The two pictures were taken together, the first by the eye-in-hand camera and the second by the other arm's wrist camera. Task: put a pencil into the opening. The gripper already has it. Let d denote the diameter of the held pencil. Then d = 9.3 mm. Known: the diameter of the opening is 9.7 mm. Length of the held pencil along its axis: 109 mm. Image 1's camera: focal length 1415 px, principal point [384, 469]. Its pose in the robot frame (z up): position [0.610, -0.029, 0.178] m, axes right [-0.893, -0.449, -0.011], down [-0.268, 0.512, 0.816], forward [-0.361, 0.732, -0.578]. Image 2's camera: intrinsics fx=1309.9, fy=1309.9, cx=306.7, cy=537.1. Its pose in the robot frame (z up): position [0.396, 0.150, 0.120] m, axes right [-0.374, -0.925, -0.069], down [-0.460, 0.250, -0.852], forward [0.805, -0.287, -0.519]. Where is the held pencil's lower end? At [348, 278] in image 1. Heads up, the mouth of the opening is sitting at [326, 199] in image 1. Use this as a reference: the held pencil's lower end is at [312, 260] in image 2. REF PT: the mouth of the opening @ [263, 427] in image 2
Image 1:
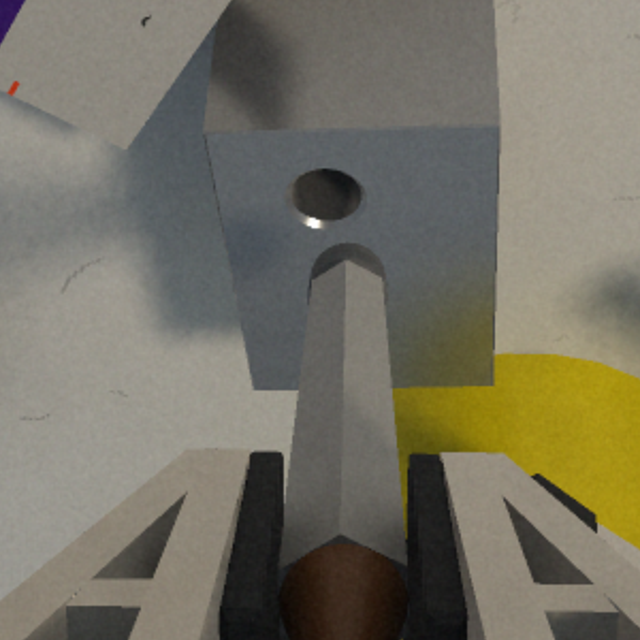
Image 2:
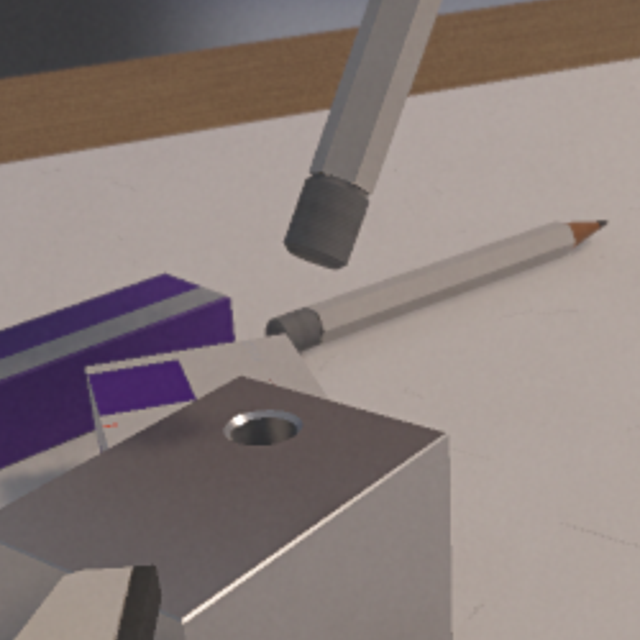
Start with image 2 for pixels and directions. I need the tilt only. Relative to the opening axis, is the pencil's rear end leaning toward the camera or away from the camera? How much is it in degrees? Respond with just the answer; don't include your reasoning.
Away, 25 deg
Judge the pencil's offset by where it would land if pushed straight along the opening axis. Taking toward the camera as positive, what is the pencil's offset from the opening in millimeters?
-3.7 mm
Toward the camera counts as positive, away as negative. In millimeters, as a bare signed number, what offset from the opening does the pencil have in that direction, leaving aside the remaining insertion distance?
-3.7
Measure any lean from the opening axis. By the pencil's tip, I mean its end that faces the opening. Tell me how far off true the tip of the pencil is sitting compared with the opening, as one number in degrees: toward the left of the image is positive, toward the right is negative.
25°
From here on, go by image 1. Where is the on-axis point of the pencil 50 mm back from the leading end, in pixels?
[346, 399]
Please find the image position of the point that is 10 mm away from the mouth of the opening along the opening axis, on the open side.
[323, 252]
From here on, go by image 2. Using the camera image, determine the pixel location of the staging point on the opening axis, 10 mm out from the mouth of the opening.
[257, 363]
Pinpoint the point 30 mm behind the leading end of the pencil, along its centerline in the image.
[388, 47]
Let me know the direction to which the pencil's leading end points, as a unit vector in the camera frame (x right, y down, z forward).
[-0.34, 0.94, 0.09]
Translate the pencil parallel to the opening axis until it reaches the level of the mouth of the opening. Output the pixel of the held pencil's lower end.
[323, 411]
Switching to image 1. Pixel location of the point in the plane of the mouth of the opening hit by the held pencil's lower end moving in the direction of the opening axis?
[352, 151]
